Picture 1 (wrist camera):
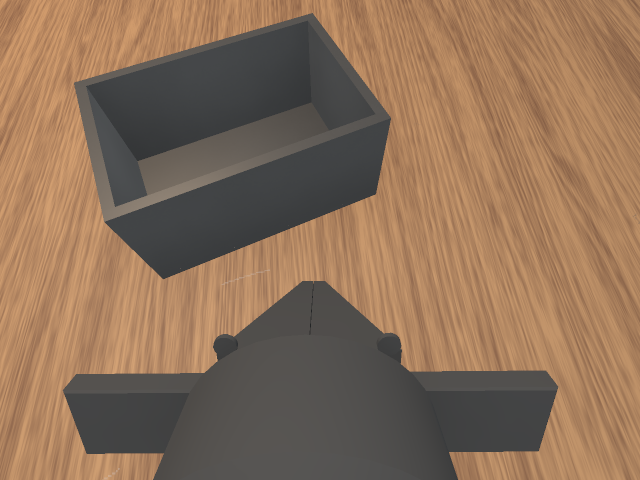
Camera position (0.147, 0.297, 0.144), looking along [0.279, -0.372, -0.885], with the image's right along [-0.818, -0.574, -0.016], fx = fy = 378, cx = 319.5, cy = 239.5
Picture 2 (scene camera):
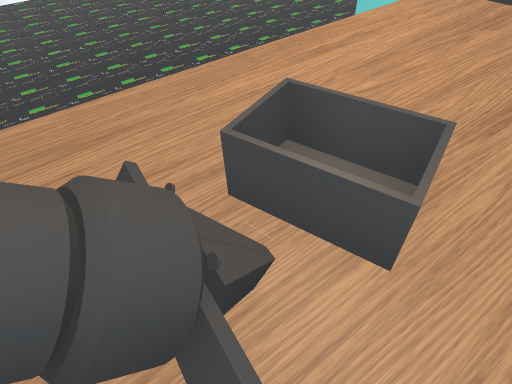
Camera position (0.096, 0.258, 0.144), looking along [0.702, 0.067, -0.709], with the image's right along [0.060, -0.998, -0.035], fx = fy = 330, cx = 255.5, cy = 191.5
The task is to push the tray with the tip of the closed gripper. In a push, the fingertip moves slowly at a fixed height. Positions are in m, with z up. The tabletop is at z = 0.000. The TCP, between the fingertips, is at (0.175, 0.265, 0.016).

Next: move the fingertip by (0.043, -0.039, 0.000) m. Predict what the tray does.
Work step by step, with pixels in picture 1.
The push goes from (314, 302) to (284, 174).
In picture 1, it goes mostly up.
The center of mass is at (241, 151). Projected to the push's height, it's at (242, 155).
The push's line passes right of the center of mass.
Pushing up, right of the center of mass, turns it counterclockwise.
Answer: It slides, and turns counterclockwise by about 15° (seen from above).

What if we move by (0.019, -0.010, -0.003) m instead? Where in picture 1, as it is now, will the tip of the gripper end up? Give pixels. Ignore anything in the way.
(289, 257)

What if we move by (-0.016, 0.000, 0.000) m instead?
(351, 329)

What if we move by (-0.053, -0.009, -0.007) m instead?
(457, 372)

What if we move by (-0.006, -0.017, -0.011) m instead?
(351, 285)
